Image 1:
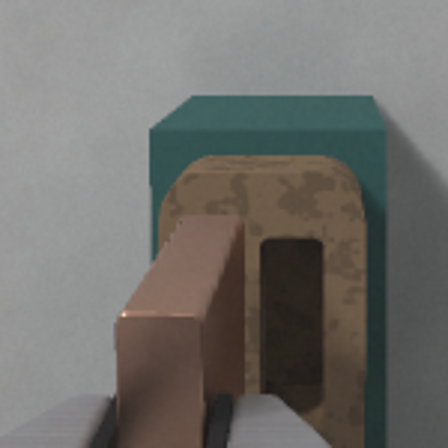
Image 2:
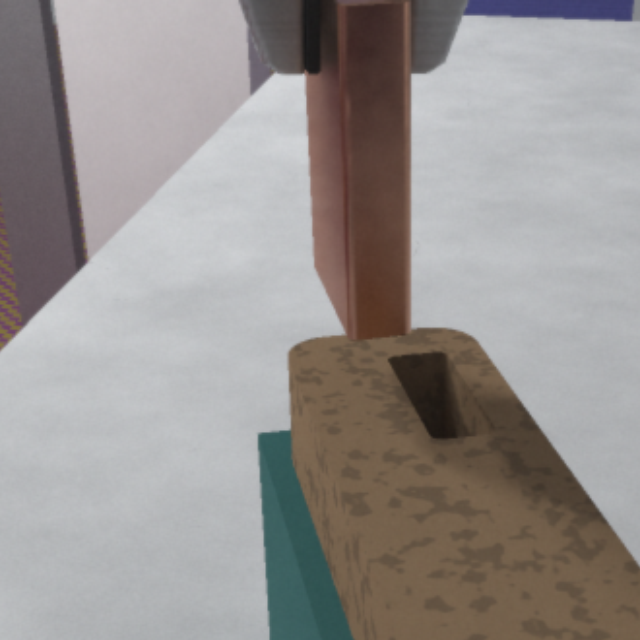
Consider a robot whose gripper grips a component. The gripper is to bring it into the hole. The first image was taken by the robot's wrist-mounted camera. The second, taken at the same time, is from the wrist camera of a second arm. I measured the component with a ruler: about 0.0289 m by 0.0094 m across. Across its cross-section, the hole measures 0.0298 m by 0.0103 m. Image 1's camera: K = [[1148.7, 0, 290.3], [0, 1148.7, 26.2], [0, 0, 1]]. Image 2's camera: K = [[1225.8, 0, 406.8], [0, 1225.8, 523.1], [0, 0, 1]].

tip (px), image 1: (212, 312)
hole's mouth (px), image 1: (291, 331)
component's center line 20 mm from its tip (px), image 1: (193, 360)
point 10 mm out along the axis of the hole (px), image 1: (289, 351)
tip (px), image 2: (359, 298)
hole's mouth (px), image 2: (439, 392)
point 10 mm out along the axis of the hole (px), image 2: (440, 334)
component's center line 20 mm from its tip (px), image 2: (356, 170)
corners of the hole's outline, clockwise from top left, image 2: (385, 356), (445, 351), (499, 433), (432, 440)
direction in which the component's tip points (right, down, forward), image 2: [0.00, 0.82, 0.57]
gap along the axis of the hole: 14 mm
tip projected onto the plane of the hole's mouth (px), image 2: (360, 380)
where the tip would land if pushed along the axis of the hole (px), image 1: (221, 287)

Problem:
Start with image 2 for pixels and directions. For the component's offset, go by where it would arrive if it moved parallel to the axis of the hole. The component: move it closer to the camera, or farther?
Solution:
Closer

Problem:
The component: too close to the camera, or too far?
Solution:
Too far

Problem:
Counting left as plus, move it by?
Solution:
-13 mm

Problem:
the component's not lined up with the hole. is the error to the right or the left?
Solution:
to the left

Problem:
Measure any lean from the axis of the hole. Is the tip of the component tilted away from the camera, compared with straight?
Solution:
Yes

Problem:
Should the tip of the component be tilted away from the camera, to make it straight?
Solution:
No

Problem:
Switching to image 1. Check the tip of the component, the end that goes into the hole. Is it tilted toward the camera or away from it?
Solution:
Toward the camera

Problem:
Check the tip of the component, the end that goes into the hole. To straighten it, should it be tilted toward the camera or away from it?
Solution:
Away from it
